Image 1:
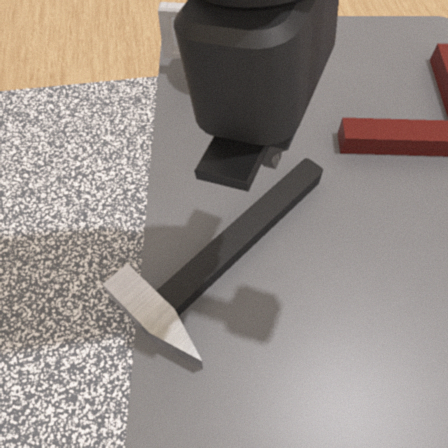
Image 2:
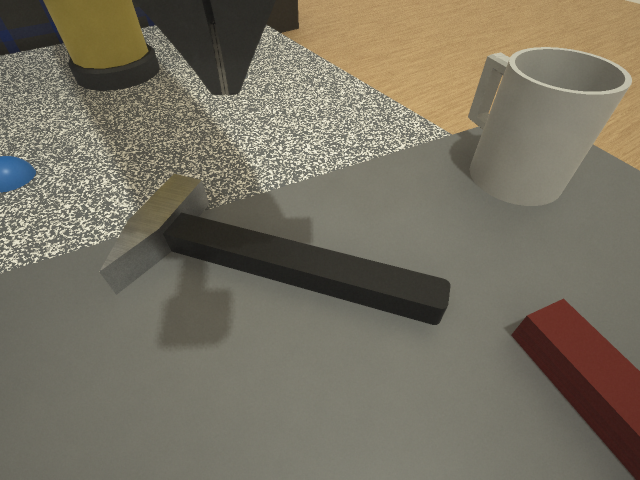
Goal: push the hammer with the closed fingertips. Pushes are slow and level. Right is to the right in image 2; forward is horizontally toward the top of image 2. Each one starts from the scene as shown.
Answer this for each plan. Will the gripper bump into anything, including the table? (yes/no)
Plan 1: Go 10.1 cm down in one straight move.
no
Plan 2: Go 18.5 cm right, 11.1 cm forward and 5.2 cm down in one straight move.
yes
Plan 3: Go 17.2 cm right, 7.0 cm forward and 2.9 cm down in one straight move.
no
